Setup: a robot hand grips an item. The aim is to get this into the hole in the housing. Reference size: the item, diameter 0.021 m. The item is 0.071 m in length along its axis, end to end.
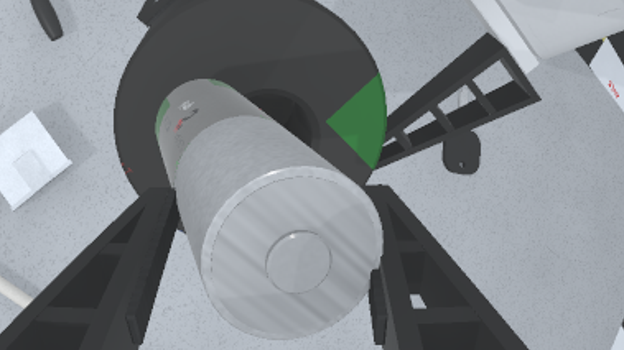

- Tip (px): [203, 126]
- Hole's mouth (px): [268, 139]
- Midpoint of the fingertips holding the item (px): [267, 199]
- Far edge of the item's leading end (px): [211, 170]
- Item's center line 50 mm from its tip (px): [254, 200]
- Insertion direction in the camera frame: [-0.18, -0.43, 0.88]
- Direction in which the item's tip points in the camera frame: [-0.33, -0.32, 0.89]
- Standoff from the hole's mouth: 1.26 cm
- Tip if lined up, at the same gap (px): [273, 158]
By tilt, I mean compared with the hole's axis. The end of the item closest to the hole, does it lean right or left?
It leans left.
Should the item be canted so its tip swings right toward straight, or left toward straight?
Right
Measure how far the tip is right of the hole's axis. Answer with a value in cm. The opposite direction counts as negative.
-1.45
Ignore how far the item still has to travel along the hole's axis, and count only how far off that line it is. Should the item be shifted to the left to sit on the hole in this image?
No
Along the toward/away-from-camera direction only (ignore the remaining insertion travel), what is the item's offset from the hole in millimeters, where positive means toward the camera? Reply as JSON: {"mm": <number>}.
{"mm": 10.2}
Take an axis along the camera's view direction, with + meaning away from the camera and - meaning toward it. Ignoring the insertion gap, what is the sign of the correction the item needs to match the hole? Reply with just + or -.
+
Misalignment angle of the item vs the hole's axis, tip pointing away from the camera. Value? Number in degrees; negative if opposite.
5
